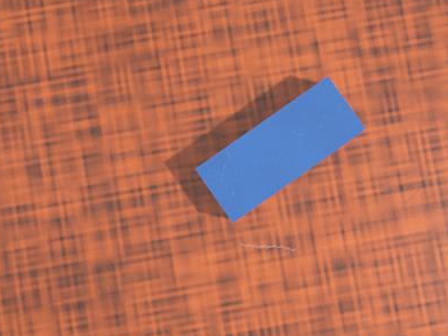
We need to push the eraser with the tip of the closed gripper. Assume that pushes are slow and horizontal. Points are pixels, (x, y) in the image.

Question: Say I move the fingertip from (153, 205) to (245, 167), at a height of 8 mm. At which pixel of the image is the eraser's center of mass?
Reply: (281, 150)

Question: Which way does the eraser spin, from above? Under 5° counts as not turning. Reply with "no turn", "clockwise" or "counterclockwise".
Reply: no turn
